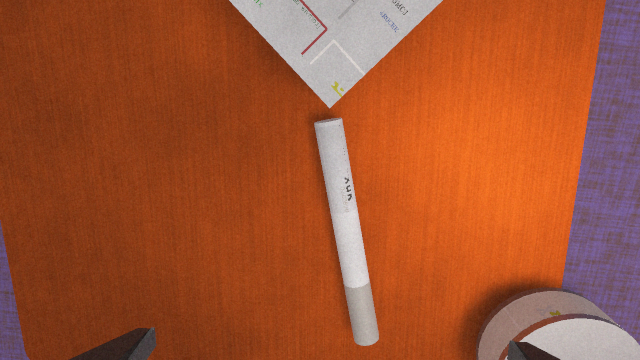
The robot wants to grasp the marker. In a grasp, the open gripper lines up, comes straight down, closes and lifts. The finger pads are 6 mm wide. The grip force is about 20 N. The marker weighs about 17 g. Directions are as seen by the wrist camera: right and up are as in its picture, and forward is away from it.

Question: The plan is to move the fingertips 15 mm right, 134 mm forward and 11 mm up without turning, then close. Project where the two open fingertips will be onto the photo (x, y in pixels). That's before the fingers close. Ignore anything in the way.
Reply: [267, 235] and [431, 240]

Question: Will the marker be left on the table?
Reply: No.
